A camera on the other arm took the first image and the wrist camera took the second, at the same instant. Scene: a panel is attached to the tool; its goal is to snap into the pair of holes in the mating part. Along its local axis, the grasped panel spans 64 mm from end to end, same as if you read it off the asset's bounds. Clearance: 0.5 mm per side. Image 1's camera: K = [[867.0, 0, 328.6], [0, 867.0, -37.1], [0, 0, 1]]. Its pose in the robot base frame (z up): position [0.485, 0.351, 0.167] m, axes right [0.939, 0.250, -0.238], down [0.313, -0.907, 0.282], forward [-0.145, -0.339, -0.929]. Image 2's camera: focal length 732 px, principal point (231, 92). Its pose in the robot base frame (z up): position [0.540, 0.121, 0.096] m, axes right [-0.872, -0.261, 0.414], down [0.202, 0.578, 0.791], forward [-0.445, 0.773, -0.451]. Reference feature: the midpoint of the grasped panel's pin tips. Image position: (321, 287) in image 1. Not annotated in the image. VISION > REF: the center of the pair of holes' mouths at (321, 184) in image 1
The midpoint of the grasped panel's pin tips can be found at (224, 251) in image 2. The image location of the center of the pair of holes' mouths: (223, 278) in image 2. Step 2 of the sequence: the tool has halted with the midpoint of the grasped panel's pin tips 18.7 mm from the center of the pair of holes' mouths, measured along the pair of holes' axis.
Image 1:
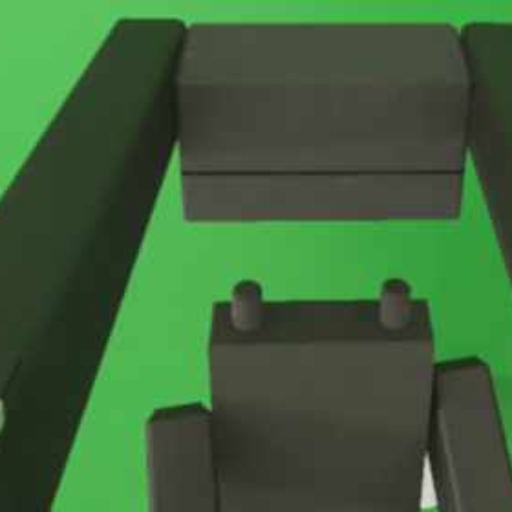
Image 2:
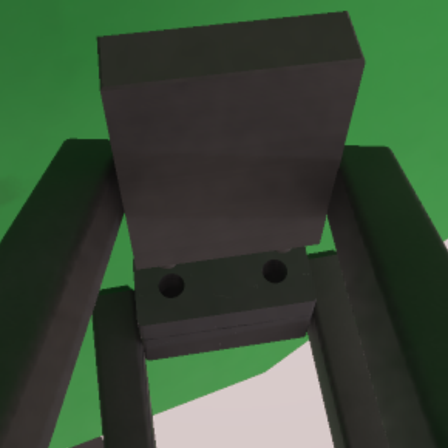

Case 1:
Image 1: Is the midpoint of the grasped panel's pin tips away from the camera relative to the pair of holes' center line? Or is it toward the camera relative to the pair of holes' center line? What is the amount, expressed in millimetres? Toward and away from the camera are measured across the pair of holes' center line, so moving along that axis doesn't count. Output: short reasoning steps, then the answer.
Image 1: tip at (321, 287), pair of holes at (321, 184)
Image 2: tip at (224, 251), pair of holes at (223, 278)
Let g be the gap along the axis, d the offset away from image 1's camera, and s the offset to the right in image 1
s ≈ 0.4 mm
In image 1 it looks 16.0 mm out along the axis: 0.78 g - 0.63 d = 16.0
In image 2 it looks 5.5 mm out along the axis: 0.41 g + 0.89 d - 0.19 s = 5.5
Solving: g = 18.6 mm, d = -2.3 mm
Answer: Toward, 2.3 mm

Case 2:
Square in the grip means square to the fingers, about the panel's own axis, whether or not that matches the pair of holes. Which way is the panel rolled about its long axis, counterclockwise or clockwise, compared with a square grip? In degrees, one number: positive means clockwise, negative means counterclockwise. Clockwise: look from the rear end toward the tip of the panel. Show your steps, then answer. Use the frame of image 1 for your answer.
Across its tip, its midline runs from (232, 288) to (410, 286)
Square in the fingers, that would run from (232, 300) to (407, 274)
So it's rolled about 10° counterclockwise
Answer: -10

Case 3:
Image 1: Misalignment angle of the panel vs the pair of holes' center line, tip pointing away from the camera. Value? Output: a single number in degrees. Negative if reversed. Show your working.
Tip at (321, 287)
50 mm back along its center line: (318, 494)
If it were straight, that would be at (317, 492)
The difference has a component of 1.8 px toward the camera
At about 5.29 px/mm, that's 1.8 / 5.29 = 0.3 mm
Its rear end leans asin(0.3 / 50) = 0° that way
Answer: 0

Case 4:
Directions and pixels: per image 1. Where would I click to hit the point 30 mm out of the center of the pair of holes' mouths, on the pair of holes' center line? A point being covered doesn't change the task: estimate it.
(318, 327)

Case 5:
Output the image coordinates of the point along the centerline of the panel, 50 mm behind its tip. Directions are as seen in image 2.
(228, 107)

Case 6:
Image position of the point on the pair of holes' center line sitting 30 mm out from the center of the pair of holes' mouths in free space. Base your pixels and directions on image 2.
(225, 214)

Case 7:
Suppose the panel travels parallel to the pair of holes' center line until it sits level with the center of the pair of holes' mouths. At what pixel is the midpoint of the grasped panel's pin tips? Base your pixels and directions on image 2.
(223, 288)

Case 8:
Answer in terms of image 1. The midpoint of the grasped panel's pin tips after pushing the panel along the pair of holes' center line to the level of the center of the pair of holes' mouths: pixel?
(323, 193)

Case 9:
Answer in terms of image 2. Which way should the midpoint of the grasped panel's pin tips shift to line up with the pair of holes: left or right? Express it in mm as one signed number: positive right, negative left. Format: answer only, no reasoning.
-0.1
